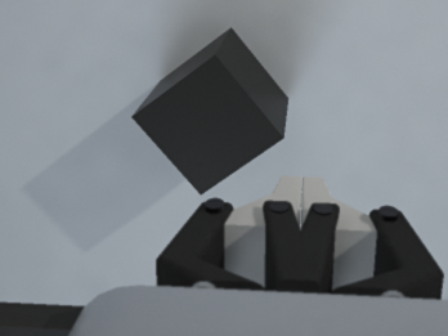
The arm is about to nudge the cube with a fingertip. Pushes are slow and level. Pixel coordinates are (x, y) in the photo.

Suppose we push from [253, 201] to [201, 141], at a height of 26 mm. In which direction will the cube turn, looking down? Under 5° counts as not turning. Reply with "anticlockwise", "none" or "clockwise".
clockwise
